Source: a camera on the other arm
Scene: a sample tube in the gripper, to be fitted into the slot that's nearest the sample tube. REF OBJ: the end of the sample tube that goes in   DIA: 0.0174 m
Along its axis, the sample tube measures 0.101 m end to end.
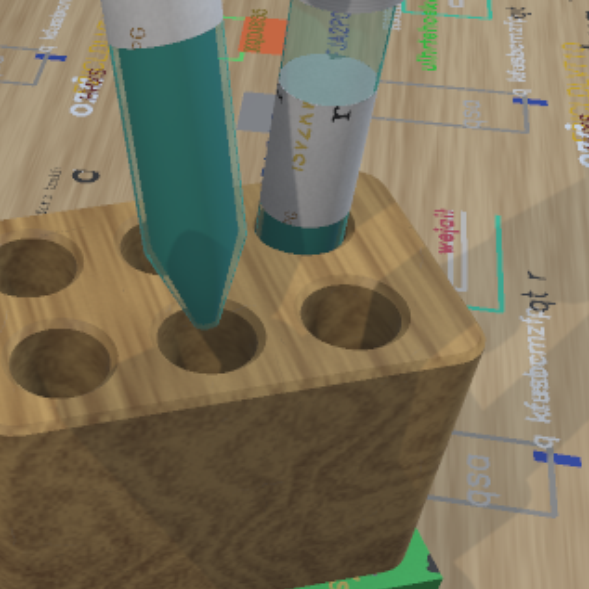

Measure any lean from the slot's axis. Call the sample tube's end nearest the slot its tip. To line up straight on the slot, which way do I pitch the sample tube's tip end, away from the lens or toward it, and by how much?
Away from the lens, 12°
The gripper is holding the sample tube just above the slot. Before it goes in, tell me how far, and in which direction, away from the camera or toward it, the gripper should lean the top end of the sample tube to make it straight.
12 degrees, toward the camera
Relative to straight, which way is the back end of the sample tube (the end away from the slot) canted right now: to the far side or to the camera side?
Far side
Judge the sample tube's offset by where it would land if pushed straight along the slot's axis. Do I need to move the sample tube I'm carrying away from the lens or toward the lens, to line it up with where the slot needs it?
I need to move it away from the lens.
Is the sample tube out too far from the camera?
No
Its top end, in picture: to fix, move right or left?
right
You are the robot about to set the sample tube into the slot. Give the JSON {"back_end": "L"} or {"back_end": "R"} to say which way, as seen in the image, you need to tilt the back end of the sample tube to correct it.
{"back_end": "R"}
